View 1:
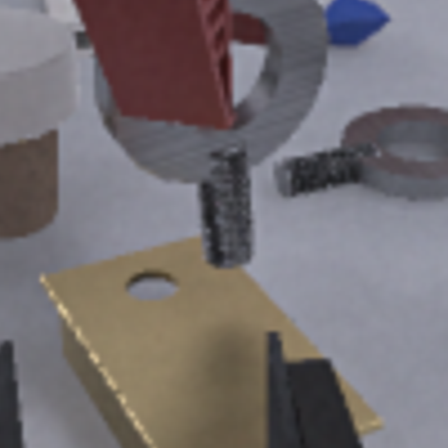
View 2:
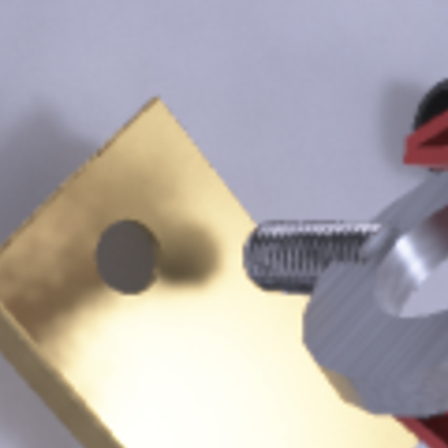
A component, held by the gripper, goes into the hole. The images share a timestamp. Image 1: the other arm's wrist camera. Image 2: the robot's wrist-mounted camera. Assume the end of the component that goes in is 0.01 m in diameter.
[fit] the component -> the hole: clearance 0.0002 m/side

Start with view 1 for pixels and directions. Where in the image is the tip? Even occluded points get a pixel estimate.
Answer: (228, 254)
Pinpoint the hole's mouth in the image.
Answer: (151, 285)
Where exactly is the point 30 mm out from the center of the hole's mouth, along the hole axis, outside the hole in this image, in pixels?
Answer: (143, 149)
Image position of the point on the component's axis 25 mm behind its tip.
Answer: (220, 142)
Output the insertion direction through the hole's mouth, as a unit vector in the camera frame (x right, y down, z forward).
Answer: [-0.01, 0.81, 0.58]
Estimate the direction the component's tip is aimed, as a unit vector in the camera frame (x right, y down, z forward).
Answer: [0.04, 0.74, 0.67]
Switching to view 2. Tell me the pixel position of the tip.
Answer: (270, 256)
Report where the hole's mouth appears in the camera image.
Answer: (129, 257)
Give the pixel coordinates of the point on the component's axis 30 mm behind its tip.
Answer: (416, 264)
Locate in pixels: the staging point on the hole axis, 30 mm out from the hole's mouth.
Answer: (256, 234)
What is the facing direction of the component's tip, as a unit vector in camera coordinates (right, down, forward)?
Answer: [-0.58, -0.10, 0.81]
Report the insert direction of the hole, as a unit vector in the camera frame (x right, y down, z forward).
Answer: [-0.60, 0.01, 0.80]
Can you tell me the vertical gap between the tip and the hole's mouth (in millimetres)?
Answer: 10.3 mm
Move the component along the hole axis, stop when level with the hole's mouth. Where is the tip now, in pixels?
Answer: (228, 262)
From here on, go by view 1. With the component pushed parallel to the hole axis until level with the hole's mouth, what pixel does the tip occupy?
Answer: (229, 299)
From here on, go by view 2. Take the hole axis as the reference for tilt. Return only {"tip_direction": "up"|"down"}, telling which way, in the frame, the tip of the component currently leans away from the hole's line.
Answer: {"tip_direction": "up"}
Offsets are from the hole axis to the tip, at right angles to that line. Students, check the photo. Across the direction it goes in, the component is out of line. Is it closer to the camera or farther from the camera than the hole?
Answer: Farther
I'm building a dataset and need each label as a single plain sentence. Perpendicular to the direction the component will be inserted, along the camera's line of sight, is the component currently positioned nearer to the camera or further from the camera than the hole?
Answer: It is positioned further from the camera.
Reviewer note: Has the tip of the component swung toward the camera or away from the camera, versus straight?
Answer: The tip has swung 2° away from the camera.
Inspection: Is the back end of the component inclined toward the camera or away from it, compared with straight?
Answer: The back end is inclined 2° toward the camera.
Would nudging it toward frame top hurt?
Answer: No
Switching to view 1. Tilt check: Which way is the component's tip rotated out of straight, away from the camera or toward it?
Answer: The tip is rotated 6° away from the camera.
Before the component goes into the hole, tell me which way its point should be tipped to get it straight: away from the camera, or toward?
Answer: Toward
